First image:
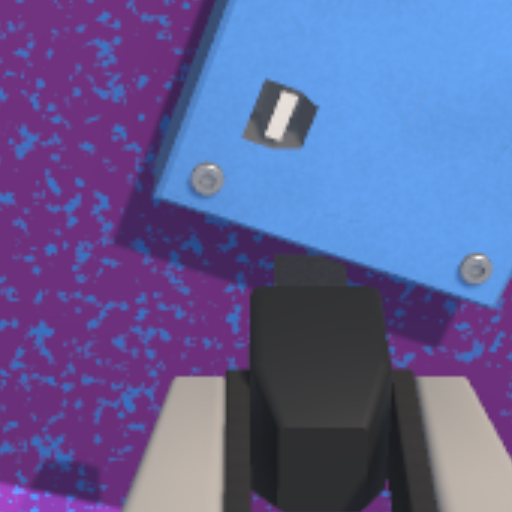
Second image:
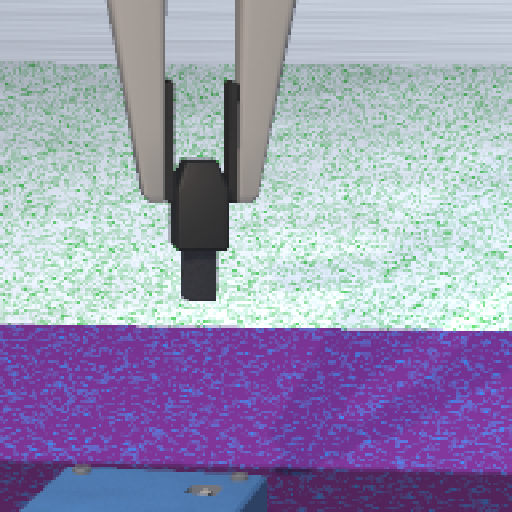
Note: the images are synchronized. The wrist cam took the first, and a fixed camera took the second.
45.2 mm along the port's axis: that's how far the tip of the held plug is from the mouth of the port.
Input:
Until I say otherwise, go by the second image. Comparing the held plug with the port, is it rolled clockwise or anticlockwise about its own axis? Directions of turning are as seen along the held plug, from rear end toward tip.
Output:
anticlockwise
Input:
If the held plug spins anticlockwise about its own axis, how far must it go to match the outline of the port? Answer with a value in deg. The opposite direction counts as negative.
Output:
-20.7
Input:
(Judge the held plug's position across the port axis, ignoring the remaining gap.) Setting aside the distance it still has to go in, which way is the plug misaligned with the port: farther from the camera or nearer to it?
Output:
Farther
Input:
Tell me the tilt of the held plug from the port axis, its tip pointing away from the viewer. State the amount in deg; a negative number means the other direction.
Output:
-2.9
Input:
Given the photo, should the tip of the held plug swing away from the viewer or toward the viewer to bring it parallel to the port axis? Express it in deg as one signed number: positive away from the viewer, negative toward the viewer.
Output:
2.9
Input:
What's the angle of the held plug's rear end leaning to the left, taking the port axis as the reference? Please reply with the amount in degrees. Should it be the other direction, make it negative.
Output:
-1.4
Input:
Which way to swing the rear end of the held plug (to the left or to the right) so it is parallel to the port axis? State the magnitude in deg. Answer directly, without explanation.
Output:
left, 1.4 deg
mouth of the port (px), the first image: (281, 118)
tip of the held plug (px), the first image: (308, 287)
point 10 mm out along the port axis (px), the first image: (286, 147)
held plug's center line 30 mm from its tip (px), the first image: (321, 460)
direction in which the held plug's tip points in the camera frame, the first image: [0.00, -0.52, 0.85]
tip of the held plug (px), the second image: (198, 298)
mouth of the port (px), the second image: (203, 490)
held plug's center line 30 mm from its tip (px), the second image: (199, 167)
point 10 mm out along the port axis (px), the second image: (202, 448)
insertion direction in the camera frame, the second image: [0.00, 0.96, 0.29]
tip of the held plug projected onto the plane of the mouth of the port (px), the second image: (201, 488)
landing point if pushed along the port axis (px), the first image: (284, 127)
